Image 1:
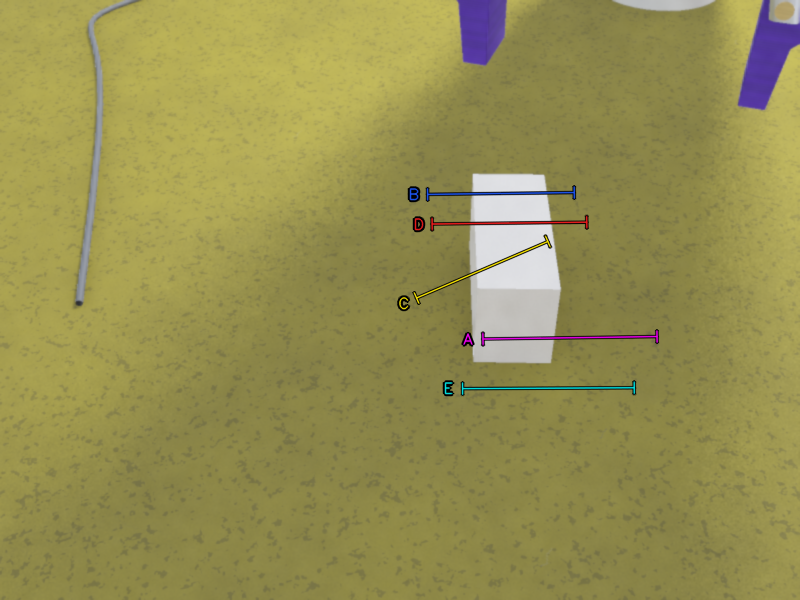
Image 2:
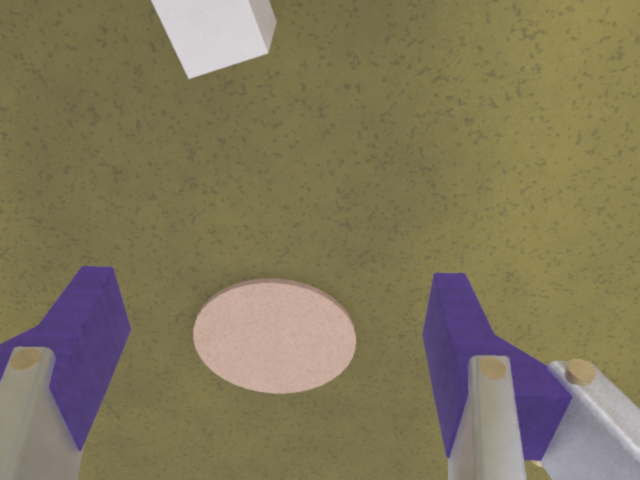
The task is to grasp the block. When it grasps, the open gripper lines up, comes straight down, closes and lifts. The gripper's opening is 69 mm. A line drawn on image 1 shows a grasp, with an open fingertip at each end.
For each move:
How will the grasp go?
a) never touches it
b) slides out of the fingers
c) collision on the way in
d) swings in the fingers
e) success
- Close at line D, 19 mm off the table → e
